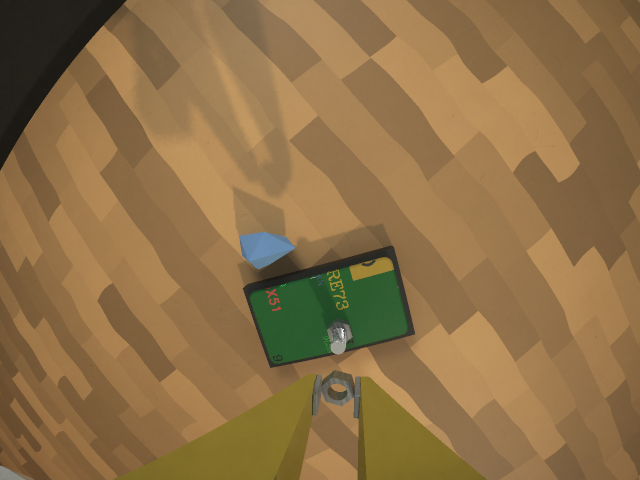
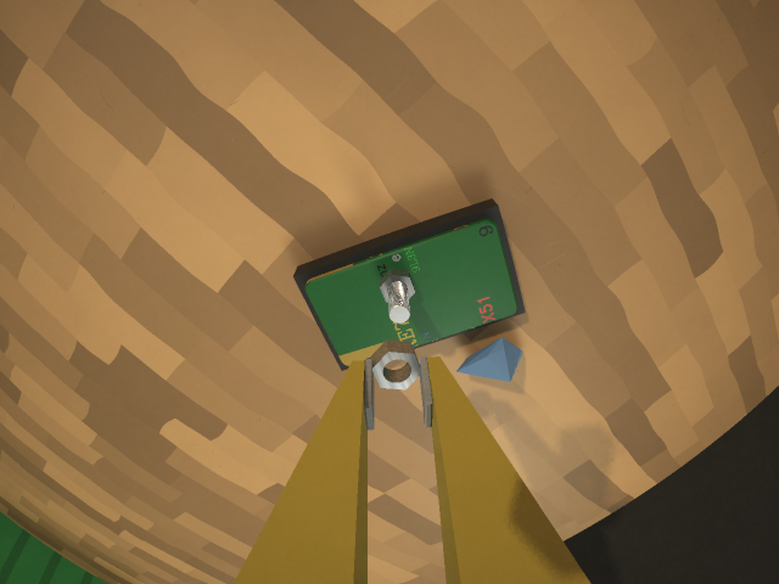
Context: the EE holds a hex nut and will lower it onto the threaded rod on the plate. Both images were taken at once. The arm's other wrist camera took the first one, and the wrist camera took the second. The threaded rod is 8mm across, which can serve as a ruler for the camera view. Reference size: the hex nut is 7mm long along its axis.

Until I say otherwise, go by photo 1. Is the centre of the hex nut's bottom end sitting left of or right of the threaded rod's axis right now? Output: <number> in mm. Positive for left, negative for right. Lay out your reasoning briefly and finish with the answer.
Leading end at [339, 384], threaded rod at [337, 347]
Gap along the axis ≈ 31.9 mm
Pushed straight on, it lands at [342, 353]
Its miss has a component of 5.3 px right
Scale that way ≈ 1.96 px/mm
Offset = 5.3 / 1.96 = 2.7 mm
Answer: -2.7

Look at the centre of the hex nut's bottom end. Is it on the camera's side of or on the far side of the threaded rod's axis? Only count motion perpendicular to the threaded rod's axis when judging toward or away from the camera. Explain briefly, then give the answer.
Photo 1: leading end at [339, 384], threaded rod at [337, 347]
Photo 2: leading end at [394, 358], threaded rod at [399, 314]
Let g be the gap along the axis, d the offset away from photo 1's camera, and s the offset to the right in photo 1
s ≈ 2.7 mm
In photo 1 it looks 15.7 mm out along the axis: 0.4 g + 0.91 d - 0.02 s = 15.7
In photo 2 it looks 13.1 mm out along the axis: 0.5 g - 0.86 d - 0.08 s = 13.1
Solving: g = 32.1 mm, d = 3.2 mm
Answer: far side
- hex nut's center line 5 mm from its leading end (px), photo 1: [337, 389]
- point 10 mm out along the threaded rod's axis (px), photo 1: [336, 356]
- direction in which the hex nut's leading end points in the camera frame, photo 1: [0.18, -0.14, 0.97]
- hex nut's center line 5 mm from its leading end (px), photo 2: [396, 367]
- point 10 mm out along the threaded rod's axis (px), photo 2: [400, 329]
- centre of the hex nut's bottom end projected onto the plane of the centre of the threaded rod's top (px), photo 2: [392, 307]

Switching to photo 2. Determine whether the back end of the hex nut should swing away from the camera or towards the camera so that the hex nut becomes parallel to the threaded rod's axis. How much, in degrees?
away, 2 degrees
